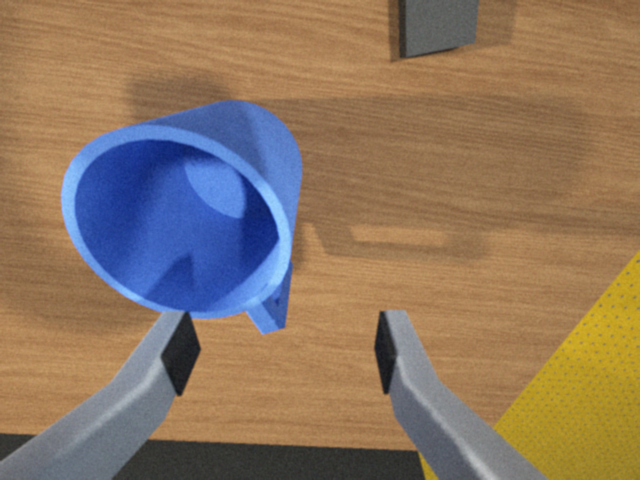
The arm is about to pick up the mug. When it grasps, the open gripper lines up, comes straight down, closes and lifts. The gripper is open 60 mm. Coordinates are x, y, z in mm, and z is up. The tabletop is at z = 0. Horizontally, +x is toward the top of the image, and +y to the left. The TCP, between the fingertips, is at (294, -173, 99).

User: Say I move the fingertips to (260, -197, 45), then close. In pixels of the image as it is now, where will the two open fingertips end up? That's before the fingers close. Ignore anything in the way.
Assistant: (288, 296) and (395, 296)

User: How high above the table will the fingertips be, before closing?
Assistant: 45 mm

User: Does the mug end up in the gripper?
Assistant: No.

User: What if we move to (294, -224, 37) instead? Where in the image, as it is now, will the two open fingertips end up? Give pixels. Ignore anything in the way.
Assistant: (338, 237) and (452, 237)

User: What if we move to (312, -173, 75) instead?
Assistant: (208, 248) and (369, 247)

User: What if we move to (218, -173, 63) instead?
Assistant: (248, 372) and (351, 371)

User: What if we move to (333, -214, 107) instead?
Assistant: (319, 242) and (569, 242)

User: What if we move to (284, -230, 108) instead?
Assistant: (371, 373) and (555, 372)

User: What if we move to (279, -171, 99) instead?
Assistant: (200, 359) and (366, 358)

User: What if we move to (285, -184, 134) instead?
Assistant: (198, 471) and (447, 469)

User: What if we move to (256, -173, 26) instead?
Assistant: (253, 281) and (348, 280)
